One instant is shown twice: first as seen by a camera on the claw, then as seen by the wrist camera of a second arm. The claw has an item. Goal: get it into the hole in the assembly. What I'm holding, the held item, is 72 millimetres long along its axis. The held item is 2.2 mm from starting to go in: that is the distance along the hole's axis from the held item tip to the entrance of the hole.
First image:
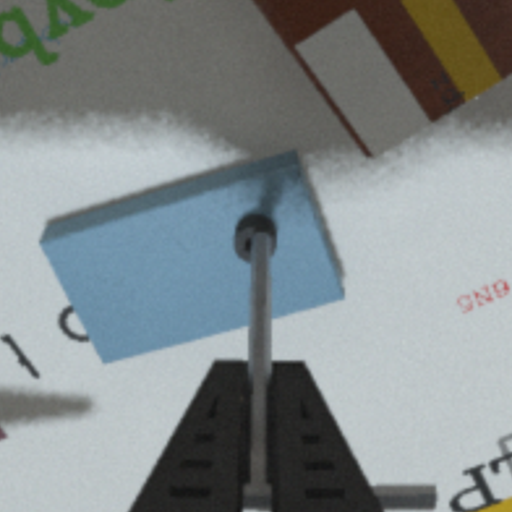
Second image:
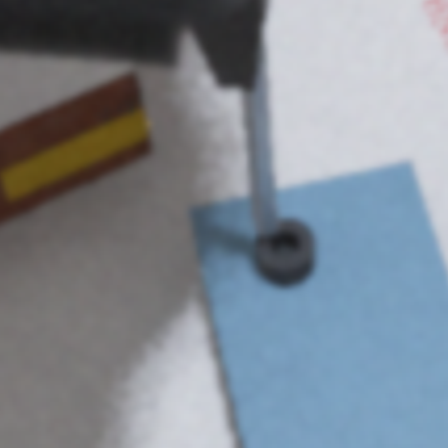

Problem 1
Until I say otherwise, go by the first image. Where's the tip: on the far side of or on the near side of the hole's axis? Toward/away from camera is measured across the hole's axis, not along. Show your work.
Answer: The first image: tip at (261, 239), hole at (255, 245)
The second image: tip at (265, 226), hole at (285, 242)
Let g be the gap along the axis, d the offset away from the first image's camera, and s the offset to the right in the first image
s ≈ 1.2 mm
In the first image it looks -1.3 mm out along the axis: 0.51 g + 0.86 d - 0.01 s = -1.3
In the second image it looks -2.6 mm across the axis (right is positive): 0.98 d + 0.18 s = -2.6
Solving: g = 2.3 mm, d = -2.9 mm
Answer: Near side
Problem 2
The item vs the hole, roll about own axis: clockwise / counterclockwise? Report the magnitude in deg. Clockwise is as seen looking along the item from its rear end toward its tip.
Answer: Hard to tell from this view: somewhere between 41° clockwise and 4° clockwise. I'd look again from closer, or from another side.
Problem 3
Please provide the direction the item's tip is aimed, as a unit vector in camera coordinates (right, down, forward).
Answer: [0.00, -0.45, 0.89]
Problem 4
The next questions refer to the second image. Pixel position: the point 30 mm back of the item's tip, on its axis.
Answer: (256, 103)
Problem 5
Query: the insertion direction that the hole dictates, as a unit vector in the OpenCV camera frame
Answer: [-0.04, 0.56, 0.83]
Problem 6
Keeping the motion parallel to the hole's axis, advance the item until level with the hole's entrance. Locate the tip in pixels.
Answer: (266, 233)
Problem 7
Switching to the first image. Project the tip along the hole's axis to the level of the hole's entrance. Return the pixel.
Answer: (261, 233)
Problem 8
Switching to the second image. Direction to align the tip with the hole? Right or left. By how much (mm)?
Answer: Right, 2.5 mm
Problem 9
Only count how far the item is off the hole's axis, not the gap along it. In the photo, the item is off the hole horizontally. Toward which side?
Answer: The left side
